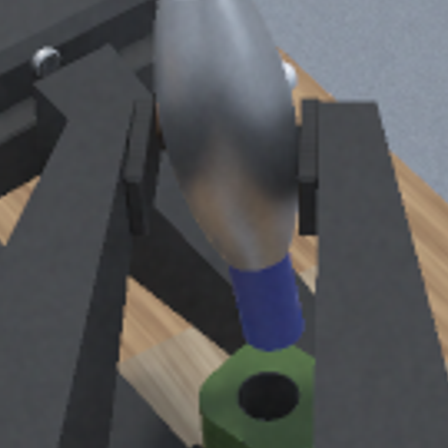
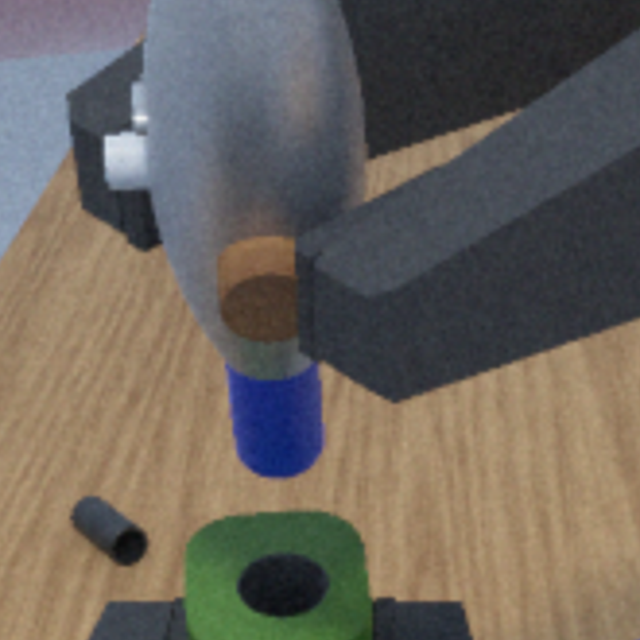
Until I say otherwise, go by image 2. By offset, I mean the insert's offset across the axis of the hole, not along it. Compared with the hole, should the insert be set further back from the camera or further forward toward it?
Further forward
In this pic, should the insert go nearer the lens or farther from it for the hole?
Nearer
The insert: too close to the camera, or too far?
Too far
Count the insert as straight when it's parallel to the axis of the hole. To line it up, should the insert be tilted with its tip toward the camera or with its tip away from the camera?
Tilt it 11° with its tip toward the camera.
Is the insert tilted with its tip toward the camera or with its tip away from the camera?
It's tilted 11° with its tip away from the camera.
